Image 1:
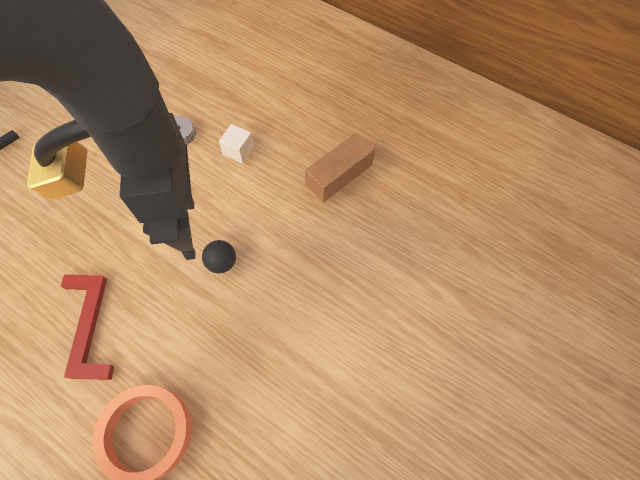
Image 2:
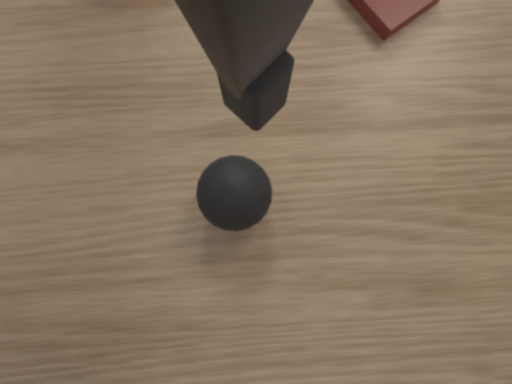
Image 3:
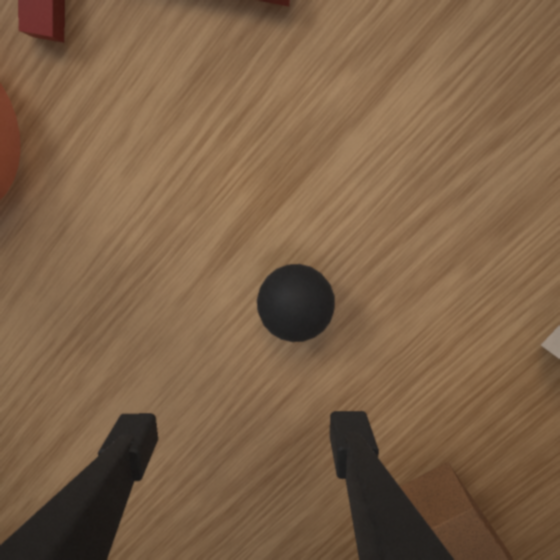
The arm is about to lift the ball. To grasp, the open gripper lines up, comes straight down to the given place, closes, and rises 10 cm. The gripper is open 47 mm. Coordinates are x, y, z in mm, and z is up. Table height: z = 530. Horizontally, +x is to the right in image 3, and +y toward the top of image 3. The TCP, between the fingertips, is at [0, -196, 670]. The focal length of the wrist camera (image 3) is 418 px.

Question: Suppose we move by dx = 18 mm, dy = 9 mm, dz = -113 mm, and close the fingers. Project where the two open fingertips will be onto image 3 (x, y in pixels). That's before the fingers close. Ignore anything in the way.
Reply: [249, 278] and [339, 277]

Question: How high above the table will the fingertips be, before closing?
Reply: 27 mm

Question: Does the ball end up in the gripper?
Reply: No
